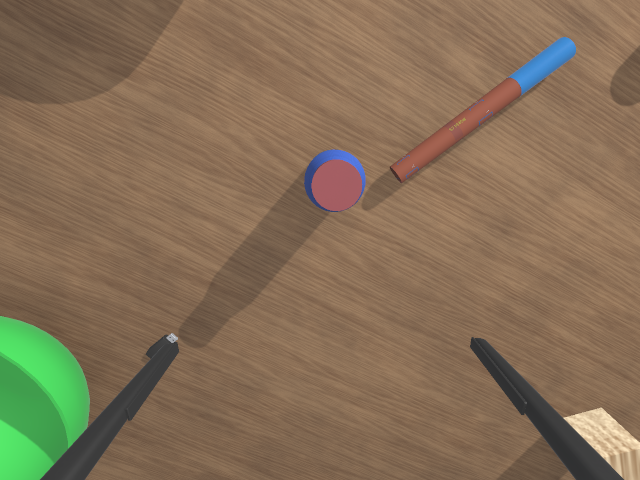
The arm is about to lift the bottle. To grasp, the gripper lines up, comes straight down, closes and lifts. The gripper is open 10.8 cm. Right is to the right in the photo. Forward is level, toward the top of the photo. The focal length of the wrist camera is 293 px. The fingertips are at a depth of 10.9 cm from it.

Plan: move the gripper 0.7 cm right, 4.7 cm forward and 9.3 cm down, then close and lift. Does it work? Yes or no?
Yes

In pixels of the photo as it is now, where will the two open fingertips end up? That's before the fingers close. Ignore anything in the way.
(247, 187) and (419, 184)
